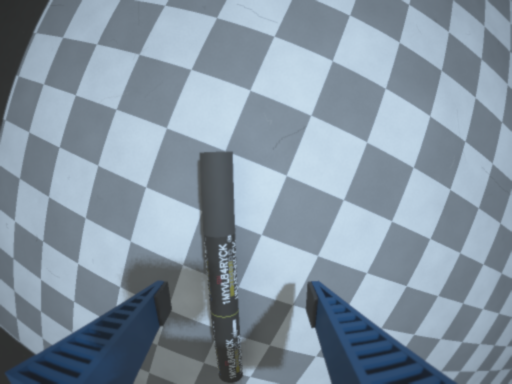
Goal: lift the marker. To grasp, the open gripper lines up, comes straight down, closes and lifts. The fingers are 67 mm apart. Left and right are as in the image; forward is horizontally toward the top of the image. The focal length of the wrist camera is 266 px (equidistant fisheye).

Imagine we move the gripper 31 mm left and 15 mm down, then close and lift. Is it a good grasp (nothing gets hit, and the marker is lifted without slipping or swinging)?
Yes.

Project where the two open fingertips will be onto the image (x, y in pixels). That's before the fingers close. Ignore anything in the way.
(127, 278) and (243, 283)

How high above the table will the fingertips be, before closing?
8 mm
